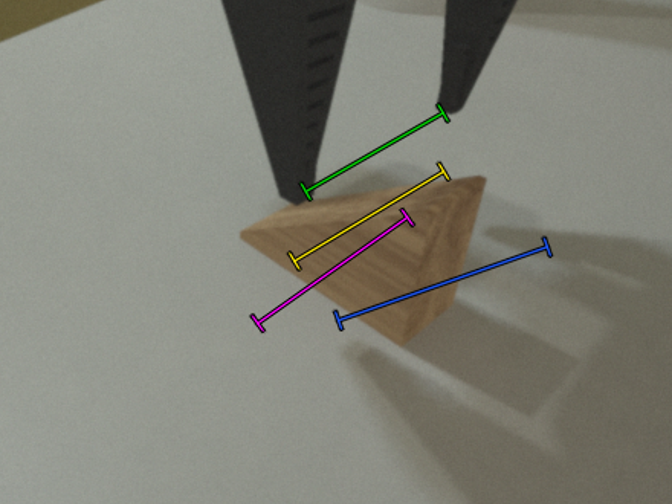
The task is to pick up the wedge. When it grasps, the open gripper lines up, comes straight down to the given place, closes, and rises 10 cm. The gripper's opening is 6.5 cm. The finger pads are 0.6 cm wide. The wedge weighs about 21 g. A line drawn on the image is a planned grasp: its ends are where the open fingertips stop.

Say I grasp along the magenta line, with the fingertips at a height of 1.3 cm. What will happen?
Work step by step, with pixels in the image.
Open fingertips: (257, 323) and (407, 217)
Way in: clear.
The fingers overlap it by 1.7 cm from their tips.
Width at the pads: 2.4 cm
Once gripped, the pads press on it head-on.
Weight: about 21 g
Center of mass: (369, 245), 0.1 cm horizontally from the middle of where it's gripped
The pads can hold that.
Answer: It's held firmly, and lifts cleanly.
